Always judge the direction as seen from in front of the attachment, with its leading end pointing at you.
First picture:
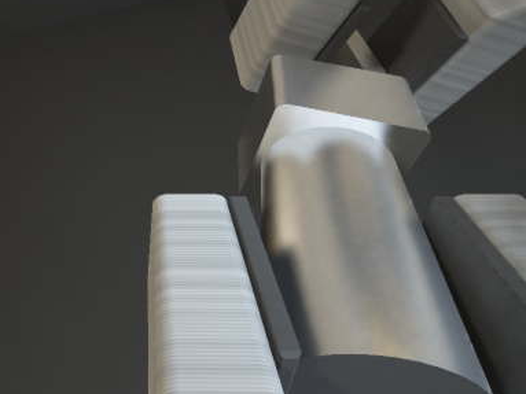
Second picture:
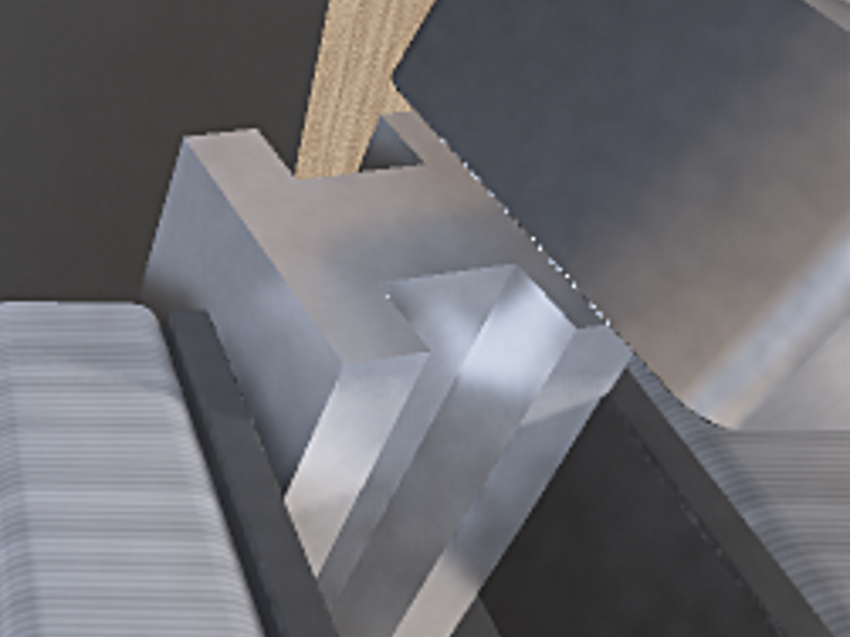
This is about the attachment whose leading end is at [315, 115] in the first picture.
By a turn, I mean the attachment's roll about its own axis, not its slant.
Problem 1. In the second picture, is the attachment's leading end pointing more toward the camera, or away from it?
away

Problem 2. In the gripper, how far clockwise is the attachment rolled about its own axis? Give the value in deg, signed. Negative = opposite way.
-6
